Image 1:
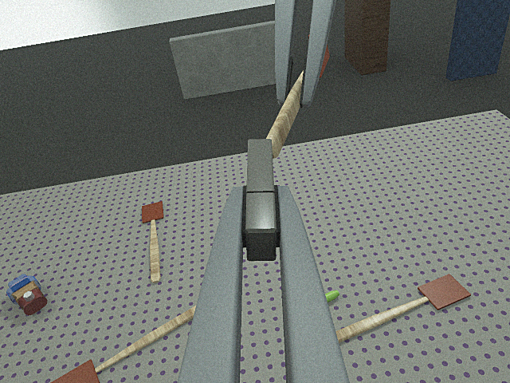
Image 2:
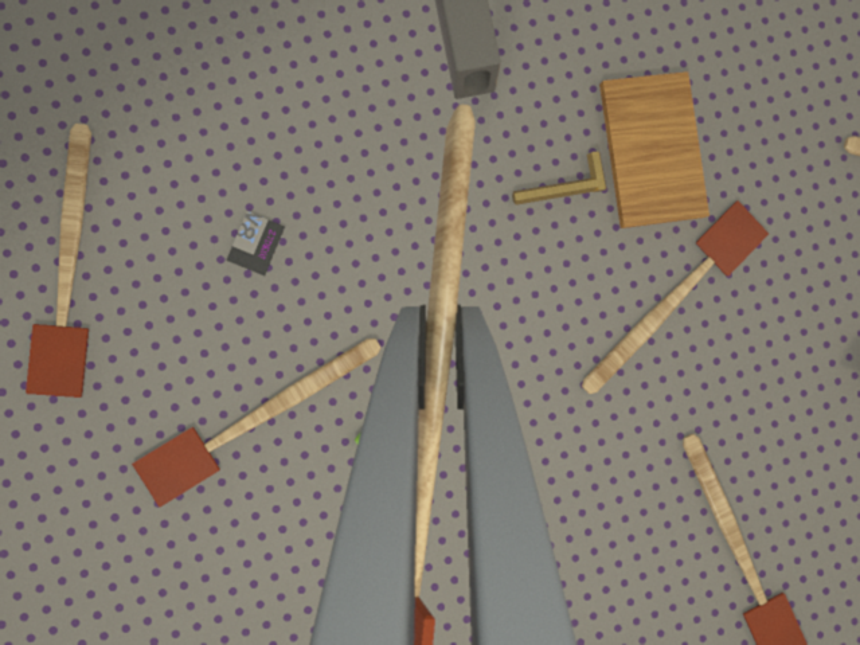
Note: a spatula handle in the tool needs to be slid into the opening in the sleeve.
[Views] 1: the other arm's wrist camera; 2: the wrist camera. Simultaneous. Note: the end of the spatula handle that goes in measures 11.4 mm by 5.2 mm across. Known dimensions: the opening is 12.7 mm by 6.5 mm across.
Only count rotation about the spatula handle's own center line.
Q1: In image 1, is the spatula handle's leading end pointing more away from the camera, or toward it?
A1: Toward
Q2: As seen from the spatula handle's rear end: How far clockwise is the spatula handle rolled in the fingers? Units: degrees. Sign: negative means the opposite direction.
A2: 17
